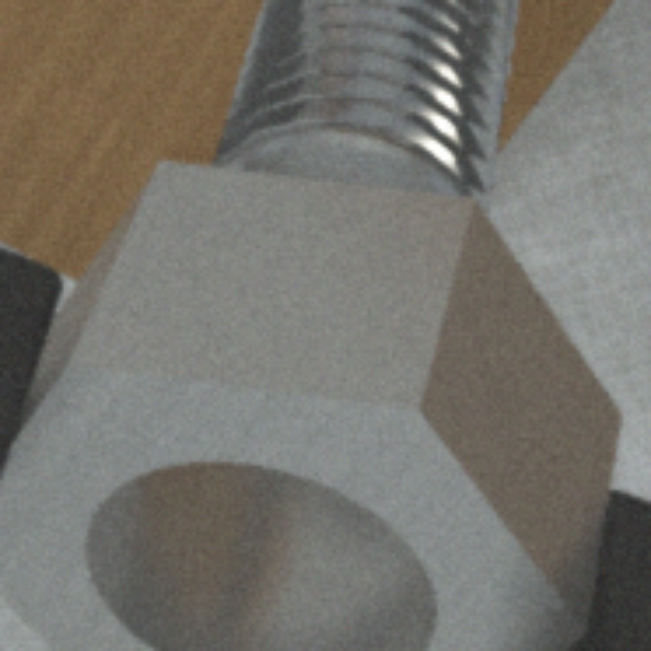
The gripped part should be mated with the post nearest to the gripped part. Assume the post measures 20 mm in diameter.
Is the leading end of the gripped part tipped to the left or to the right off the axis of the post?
Right
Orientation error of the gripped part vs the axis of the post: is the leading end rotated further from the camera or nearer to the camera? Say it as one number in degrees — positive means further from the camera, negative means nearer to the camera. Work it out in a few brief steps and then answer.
Leading end at [327, 372]
10 mm back along its center line: [289, 492]
If it were straight, that would be at [304, 480]
The difference has a component of 16.0 px further from the camera
At about 12.64 px/mm, that's 16.0 / 12.64 = 1.3 mm
Its back end leans asin(1.3 / 10) = 7° that way, so its leading end points nearer to the camera
=> -7
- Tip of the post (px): [336, 257]
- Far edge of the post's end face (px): [313, 360]
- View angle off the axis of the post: 37 degrees
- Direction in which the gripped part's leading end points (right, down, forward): [0.17, -0.64, 0.75]
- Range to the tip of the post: 14.2 cm
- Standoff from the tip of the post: 11.3 mm
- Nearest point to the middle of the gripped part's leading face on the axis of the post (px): [311, 363]
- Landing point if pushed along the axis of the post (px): [350, 265]
